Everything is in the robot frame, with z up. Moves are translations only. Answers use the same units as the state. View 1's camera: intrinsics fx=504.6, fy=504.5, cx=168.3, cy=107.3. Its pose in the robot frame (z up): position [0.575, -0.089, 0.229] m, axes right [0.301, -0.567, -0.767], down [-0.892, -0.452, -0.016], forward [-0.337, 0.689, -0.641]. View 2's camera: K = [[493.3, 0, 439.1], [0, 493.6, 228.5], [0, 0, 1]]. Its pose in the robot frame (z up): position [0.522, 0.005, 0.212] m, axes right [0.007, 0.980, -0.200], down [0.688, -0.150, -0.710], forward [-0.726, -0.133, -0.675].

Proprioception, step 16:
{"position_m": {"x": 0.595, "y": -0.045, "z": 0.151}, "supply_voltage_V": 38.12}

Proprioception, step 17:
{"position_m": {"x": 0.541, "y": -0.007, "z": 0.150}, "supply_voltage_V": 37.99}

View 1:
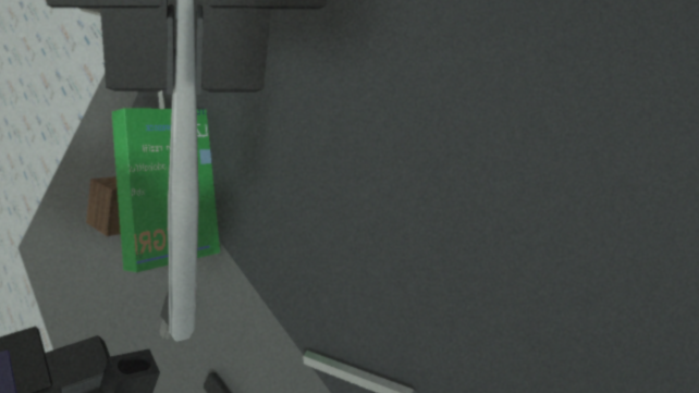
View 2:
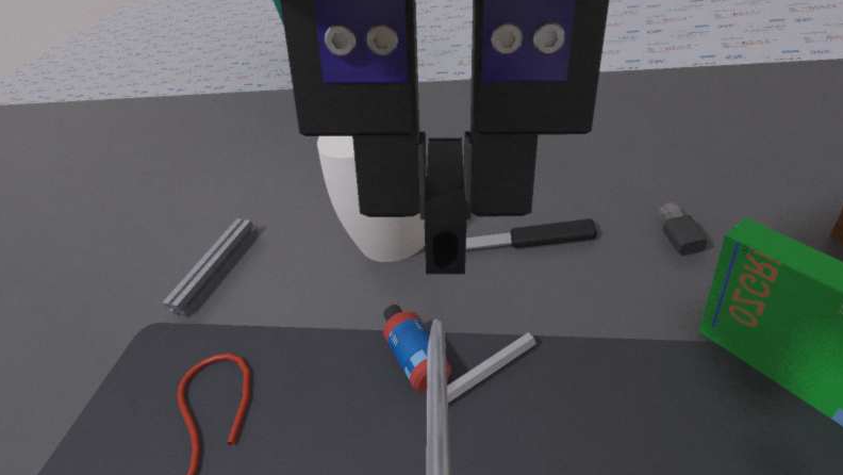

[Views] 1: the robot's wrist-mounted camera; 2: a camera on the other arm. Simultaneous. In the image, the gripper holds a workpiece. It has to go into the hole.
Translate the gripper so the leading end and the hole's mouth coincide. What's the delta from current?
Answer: {"x": -0.012, "y": 0.005, "z": 0.012}
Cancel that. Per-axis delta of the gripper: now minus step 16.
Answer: {"x": -0.054, "y": 0.038, "z": -0.001}
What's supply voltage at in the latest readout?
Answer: 37.99 V
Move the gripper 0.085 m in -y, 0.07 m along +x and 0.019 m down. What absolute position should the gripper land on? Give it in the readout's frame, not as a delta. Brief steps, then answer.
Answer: Now at {"x": 0.541, "y": -0.007, "z": 0.150}
Move by {"x": 0.070, "y": -0.085, "z": -0.019}
x: 0.541 + 0.070 = 0.611
y: -0.007 - 0.085 = -0.092
z: 0.150 - 0.019 = 0.131
Answer: {"x": 0.611, "y": -0.092, "z": 0.131}
